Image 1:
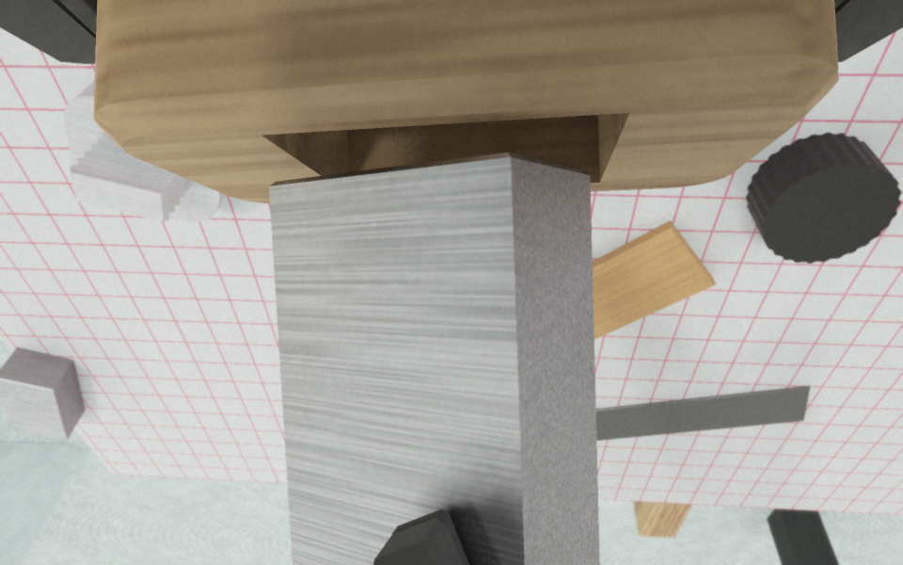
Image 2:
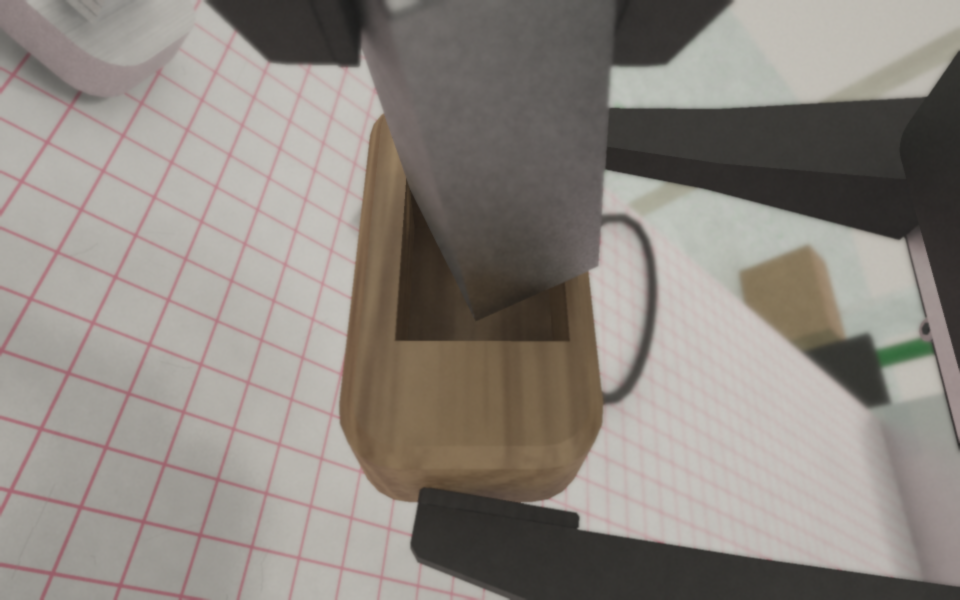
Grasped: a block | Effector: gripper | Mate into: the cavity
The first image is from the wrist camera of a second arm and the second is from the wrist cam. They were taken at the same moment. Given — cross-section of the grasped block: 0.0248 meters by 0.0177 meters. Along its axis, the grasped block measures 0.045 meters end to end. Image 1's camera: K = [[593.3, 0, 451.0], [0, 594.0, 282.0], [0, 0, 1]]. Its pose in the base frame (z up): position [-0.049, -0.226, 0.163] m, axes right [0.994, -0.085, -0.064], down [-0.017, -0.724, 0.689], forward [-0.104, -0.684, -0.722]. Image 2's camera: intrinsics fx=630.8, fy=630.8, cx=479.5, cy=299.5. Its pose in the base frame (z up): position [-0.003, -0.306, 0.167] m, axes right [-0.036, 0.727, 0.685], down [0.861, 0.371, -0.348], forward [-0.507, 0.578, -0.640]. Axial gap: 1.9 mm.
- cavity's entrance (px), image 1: (456, 162)
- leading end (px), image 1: (432, 176)
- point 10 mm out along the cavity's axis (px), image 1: (457, 263)
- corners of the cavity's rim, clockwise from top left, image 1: (261, 135), (629, 112), (599, 182), (347, 193)
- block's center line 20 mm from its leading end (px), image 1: (441, 384)
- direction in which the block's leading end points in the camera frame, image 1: [-0.04, -1.00, -0.07]
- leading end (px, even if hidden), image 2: (499, 227)
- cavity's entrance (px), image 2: (481, 246)
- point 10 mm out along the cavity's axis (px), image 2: (483, 201)
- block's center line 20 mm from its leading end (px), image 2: (480, 122)
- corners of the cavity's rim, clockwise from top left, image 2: (407, 166), (555, 167), (570, 341), (394, 340)
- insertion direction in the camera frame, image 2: [-0.01, 0.51, 0.86]
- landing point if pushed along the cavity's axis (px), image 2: (498, 235)
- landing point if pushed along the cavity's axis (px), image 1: (432, 156)
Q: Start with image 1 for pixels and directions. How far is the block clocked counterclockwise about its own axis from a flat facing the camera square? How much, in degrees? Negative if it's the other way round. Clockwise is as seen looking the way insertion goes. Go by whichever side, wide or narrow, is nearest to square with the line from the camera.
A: 33
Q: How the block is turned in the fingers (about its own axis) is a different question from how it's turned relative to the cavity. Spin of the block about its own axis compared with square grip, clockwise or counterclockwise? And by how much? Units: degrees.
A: 23° counterclockwise
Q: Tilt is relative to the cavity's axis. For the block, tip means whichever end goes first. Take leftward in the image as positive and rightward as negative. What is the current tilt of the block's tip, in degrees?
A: 2°
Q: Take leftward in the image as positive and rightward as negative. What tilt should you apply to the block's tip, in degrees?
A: -2°
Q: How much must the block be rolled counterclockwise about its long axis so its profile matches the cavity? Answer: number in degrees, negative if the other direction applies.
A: -23
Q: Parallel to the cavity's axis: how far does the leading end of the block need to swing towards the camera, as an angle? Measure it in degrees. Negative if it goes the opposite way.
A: -8
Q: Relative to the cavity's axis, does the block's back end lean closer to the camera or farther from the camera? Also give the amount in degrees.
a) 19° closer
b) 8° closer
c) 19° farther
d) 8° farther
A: d
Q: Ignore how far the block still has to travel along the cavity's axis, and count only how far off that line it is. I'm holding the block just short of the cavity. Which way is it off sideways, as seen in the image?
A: Left.
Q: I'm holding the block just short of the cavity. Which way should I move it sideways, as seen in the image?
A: Right.
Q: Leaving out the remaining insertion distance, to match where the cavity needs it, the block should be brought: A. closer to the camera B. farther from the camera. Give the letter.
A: B
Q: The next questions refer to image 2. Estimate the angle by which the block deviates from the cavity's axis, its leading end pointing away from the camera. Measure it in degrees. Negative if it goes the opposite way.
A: 1
